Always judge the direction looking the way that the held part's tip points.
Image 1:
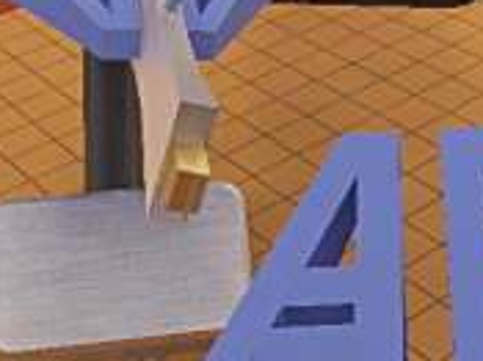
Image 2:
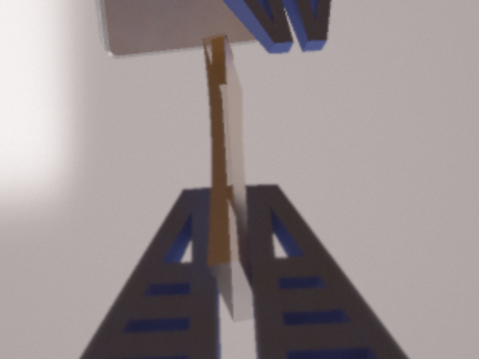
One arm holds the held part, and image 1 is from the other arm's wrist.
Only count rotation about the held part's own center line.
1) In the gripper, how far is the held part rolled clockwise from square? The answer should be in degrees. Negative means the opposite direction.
-12
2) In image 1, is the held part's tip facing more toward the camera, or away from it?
Toward
